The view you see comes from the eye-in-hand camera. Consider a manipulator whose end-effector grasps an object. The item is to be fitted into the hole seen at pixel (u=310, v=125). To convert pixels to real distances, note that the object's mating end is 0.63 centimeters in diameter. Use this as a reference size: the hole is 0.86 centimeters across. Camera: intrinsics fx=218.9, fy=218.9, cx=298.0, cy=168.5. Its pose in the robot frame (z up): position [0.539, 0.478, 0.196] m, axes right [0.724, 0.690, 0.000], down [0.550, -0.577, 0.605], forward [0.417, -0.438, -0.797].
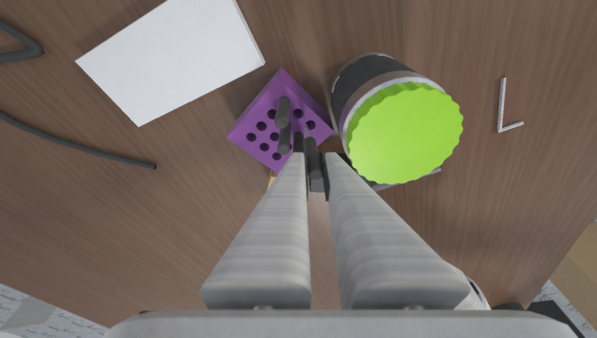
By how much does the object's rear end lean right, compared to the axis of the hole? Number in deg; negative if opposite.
+4
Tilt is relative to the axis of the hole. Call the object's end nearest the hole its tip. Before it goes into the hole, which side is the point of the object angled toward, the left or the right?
It's angled toward the left.
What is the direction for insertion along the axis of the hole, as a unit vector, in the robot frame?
[0.00, 0.00, -1.00]
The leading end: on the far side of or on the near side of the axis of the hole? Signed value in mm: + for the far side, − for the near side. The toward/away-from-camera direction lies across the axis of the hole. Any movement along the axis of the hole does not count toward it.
-3.6
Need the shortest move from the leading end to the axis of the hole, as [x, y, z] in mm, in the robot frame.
[5.2, 0.6, 0.0]
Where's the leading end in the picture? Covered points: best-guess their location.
[305, 123]
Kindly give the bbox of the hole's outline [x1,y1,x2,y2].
[305, 120, 315, 129]
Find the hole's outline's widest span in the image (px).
11 px
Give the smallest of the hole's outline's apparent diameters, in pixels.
10 px
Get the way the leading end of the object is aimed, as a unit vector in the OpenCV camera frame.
[-0.06, -0.59, 0.81]
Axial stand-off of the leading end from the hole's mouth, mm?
3.7 mm
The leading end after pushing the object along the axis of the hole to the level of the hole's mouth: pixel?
[305, 121]
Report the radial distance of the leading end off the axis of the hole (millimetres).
5.2 mm
